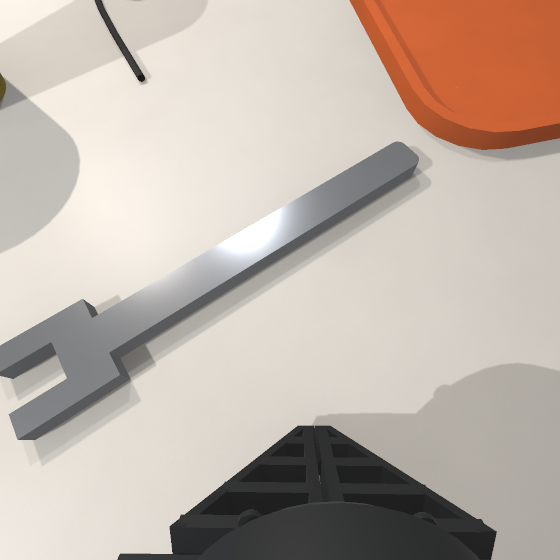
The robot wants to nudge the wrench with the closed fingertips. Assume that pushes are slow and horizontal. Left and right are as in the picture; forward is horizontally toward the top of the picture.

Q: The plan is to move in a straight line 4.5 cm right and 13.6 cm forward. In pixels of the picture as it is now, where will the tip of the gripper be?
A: (391, 145)

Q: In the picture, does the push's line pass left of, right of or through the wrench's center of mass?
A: Right of it

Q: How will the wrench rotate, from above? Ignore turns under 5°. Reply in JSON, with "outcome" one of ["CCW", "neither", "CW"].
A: {"outcome": "CCW"}
